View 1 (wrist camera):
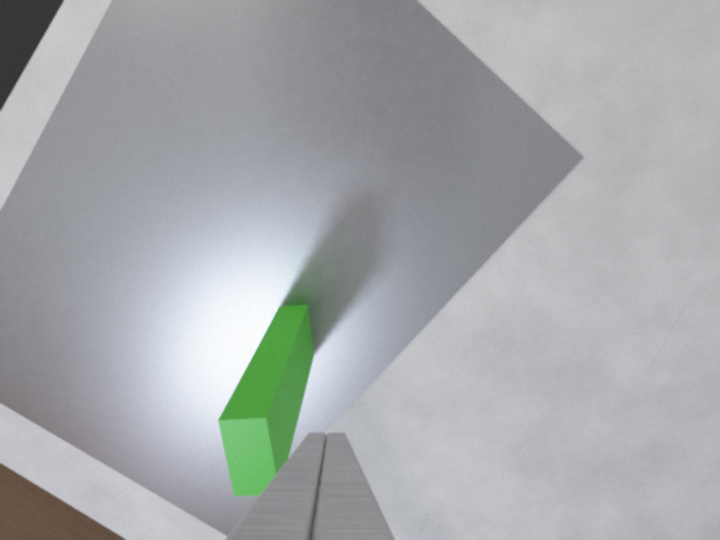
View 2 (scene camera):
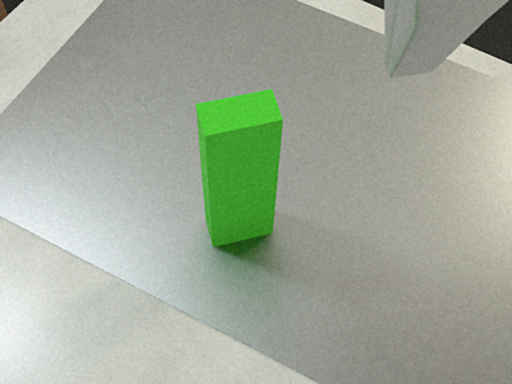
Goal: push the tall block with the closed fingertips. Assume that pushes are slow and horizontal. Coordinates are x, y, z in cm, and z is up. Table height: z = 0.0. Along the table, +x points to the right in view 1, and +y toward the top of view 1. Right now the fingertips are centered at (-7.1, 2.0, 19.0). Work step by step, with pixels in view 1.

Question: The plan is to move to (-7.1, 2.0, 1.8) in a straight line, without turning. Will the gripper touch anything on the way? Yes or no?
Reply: Path of the gripper's tip: (328, 461) to (354, 256)
Height above the table: 19.0 cm to 1.8 cm
Nothing is in the way.
Answer: No
